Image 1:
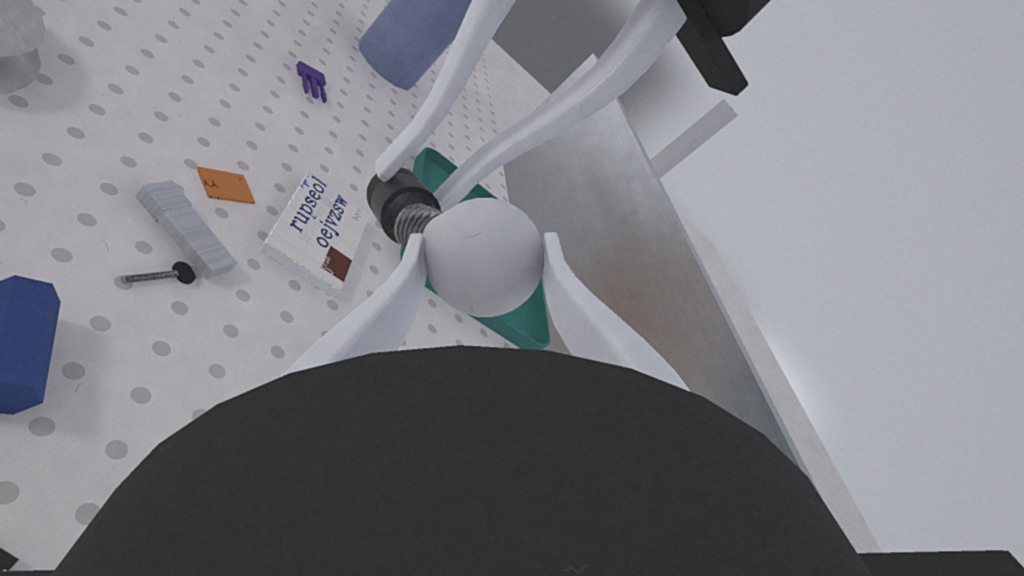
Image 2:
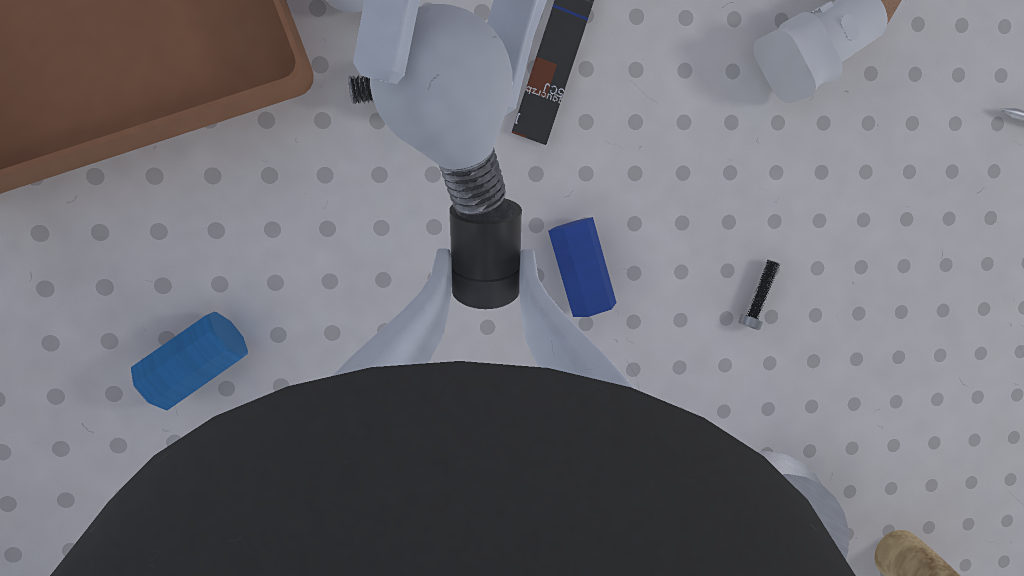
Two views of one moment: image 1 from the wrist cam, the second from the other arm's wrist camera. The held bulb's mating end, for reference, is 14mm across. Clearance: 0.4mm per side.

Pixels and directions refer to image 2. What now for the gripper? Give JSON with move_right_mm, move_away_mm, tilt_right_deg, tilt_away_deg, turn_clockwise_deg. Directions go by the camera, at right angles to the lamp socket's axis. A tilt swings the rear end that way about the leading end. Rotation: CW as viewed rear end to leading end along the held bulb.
{"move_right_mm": 1.4, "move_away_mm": -1.5, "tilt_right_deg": 14, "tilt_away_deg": 15, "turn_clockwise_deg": 0}

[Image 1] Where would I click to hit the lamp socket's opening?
(411, 216)

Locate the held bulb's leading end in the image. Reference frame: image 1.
(413, 226)

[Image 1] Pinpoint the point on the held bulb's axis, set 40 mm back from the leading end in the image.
(507, 267)

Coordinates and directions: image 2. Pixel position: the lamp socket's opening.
(485, 209)

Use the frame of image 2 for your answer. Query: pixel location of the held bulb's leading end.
(479, 198)

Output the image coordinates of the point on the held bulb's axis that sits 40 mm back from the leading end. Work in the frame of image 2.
(429, 43)

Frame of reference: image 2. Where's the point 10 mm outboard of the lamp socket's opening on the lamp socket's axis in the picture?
(485, 170)

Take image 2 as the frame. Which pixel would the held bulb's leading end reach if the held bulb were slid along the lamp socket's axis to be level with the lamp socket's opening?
(479, 207)

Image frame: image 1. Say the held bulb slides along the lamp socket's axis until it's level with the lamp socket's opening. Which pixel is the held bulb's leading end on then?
(411, 223)

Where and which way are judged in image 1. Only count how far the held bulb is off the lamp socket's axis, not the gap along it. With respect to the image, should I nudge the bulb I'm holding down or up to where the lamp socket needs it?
up

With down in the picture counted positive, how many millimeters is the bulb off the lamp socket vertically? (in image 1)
2.1 mm
